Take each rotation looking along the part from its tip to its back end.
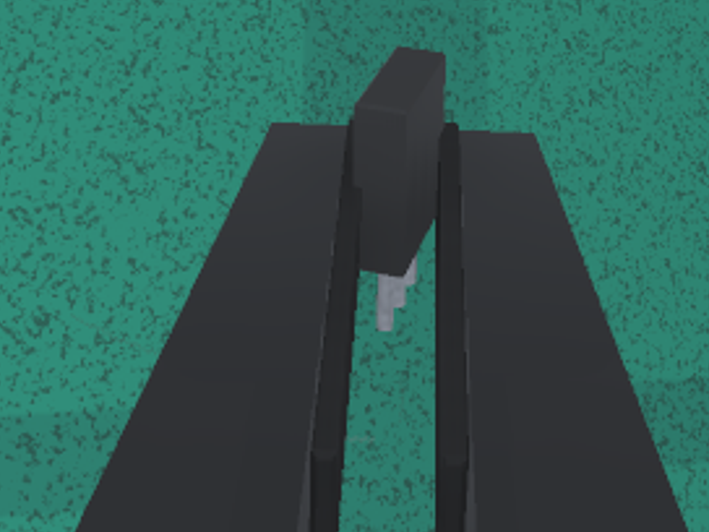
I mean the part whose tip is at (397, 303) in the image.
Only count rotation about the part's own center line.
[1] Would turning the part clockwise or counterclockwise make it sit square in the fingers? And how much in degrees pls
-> 16° clockwise
